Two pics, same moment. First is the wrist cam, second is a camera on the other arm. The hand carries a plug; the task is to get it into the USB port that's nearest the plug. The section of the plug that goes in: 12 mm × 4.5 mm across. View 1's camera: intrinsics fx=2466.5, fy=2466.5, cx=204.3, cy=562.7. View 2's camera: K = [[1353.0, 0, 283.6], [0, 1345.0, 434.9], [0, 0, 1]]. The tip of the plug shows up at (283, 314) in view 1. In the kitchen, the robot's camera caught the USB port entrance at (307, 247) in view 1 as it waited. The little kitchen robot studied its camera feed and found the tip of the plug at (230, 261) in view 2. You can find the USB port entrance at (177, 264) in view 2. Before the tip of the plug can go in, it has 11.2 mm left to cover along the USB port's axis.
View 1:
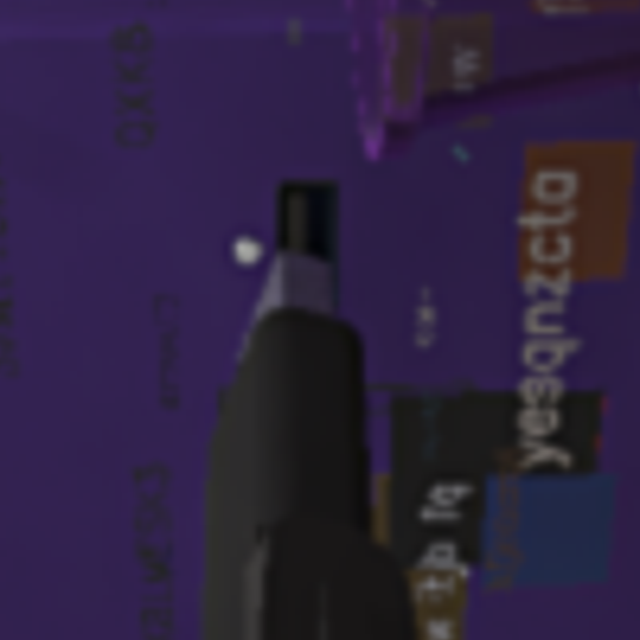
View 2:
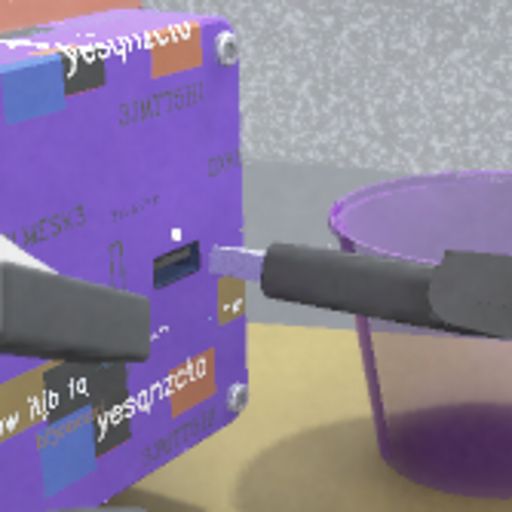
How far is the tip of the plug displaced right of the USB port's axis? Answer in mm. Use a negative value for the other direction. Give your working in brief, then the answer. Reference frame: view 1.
Tip at (283, 314), USB port at (307, 247)
Gap along the axis ≈ 11.2 mm
Pushed straight in, it lands at (279, 248)
Its miss has a component of 28.1 px left
Scale that way ≈ 11.5 px/mm
Offset = 28.1 / 11.5 = 2.4 mm
=> -2.4
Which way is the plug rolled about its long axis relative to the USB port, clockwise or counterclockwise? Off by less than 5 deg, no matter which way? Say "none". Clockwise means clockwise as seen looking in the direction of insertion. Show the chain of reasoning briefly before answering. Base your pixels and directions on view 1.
Across its tip, its midline runs from (257, 307) to (308, 321)
Matched to the USB port, that would run from (256, 314) to (310, 313)
So it's rolled about 19° clockwise
=> clockwise
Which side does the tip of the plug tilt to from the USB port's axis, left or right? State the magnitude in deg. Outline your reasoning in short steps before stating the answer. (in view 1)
Tip at (283, 314)
20 mm back along its center line: (284, 454)
If it were straight, that would be at (291, 447)
The difference has a component of 6.8 px left
At about 13.01 px/mm, that's 6.8 / 13.01 = 0.5 mm
Its back end leans asin(0.5 / 20) = 1° that way, so its tip points right
=> 1 deg right
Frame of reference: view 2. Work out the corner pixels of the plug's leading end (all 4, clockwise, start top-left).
(211, 245), (253, 249), (249, 276), (207, 272)
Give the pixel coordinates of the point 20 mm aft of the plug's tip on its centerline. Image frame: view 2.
(331, 278)
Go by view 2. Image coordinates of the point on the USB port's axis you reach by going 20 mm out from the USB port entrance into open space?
(274, 283)
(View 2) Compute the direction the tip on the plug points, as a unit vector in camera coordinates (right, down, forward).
[-0.82, -0.21, 0.53]
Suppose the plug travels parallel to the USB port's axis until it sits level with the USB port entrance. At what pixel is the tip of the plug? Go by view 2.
(176, 250)
